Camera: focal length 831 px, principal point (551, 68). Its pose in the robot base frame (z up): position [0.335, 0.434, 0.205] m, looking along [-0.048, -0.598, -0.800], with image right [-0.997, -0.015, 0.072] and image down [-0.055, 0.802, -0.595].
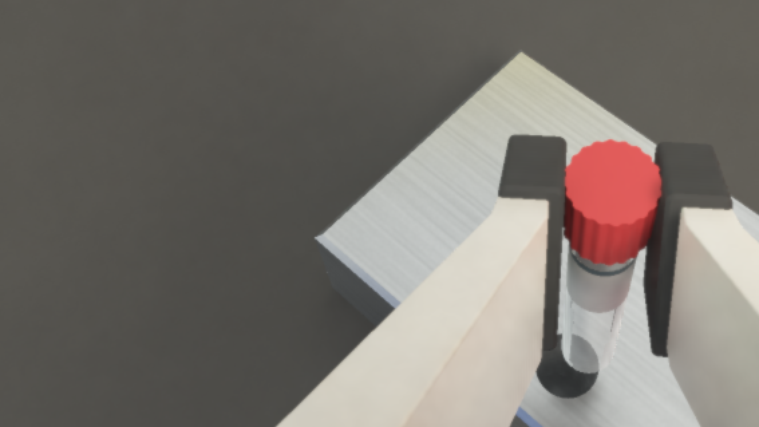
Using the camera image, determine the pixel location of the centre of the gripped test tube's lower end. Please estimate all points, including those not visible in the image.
(588, 347)

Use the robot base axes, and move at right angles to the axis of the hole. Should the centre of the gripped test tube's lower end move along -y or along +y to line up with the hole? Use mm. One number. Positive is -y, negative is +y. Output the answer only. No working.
0.4

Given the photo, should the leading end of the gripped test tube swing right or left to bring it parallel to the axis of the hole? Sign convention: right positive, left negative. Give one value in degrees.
-3.2

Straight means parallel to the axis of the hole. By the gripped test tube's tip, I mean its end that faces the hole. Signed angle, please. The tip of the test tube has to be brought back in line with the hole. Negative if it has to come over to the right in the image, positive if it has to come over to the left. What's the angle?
3.2°

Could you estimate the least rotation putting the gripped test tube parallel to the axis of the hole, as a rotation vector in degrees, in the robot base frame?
[-1, -3, 0]

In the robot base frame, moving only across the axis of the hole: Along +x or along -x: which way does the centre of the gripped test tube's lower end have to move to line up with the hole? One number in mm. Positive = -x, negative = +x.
-2.7

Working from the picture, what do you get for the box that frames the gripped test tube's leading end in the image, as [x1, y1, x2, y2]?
[564, 324, 611, 372]

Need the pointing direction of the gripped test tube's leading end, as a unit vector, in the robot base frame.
[-0.06, 0.01, -1.00]

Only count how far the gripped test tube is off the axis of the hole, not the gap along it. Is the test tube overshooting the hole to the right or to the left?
right

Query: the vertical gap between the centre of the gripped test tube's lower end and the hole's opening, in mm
11.4 mm

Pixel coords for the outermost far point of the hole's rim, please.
(576, 335)

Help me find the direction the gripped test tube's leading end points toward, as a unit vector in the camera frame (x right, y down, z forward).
[-0.02, 0.60, 0.80]

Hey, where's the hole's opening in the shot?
(567, 365)

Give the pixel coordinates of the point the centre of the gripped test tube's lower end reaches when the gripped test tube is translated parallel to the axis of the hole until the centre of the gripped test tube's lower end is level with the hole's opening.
(581, 367)

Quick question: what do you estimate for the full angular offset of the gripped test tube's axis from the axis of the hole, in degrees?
3.3°
